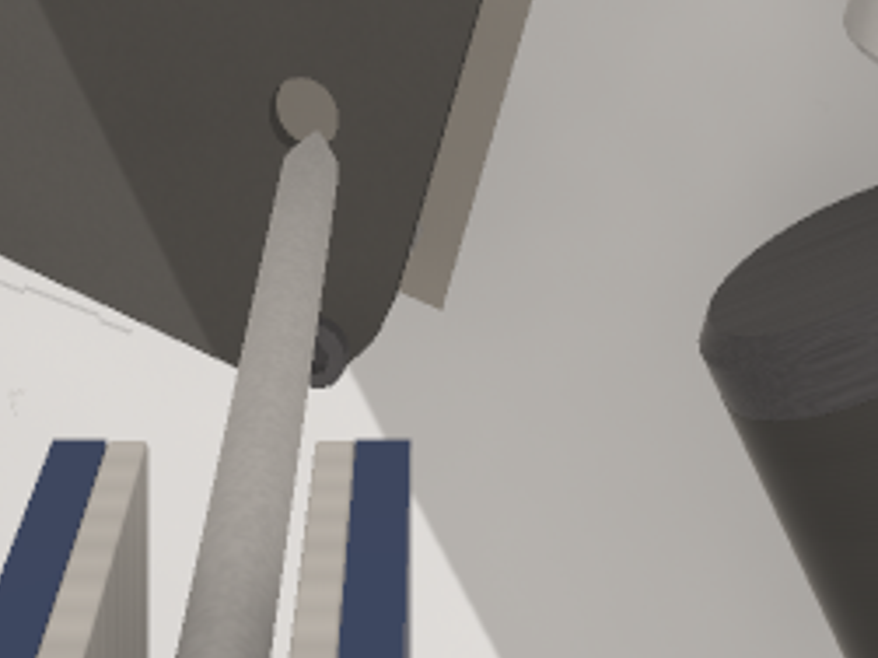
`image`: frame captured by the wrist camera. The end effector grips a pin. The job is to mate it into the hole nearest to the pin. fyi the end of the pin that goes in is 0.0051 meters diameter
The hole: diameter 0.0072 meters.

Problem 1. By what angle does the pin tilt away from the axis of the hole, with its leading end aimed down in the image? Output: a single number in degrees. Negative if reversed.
-1

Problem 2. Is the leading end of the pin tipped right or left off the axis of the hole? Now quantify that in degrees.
16° left

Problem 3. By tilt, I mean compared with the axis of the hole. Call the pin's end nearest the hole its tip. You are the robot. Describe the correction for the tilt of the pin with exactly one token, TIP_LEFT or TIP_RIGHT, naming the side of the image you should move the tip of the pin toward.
TIP_RIGHT

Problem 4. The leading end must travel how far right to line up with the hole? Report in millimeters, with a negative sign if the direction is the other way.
-3.2
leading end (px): (316, 134)
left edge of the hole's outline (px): (268, 111)
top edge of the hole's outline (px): (303, 78)
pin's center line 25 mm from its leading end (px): (293, 267)

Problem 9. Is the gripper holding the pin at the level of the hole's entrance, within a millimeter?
no
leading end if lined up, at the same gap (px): (285, 134)
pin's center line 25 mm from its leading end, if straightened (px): (209, 253)
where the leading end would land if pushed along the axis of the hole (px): (333, 115)
